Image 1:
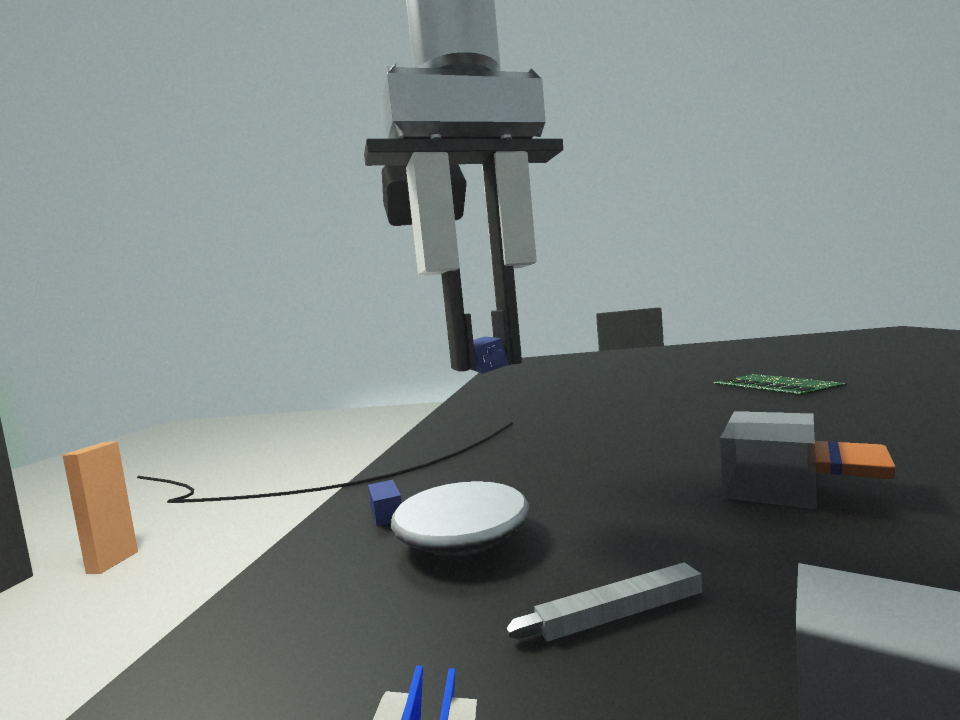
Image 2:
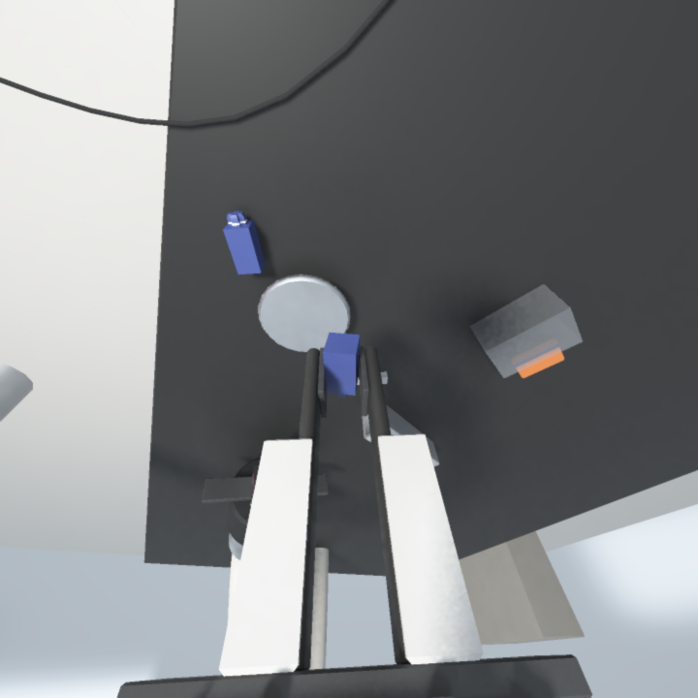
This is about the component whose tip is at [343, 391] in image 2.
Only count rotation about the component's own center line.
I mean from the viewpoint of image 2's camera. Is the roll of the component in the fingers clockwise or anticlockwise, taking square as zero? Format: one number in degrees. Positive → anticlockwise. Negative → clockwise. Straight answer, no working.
-11
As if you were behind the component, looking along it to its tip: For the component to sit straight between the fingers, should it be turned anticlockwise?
Yes
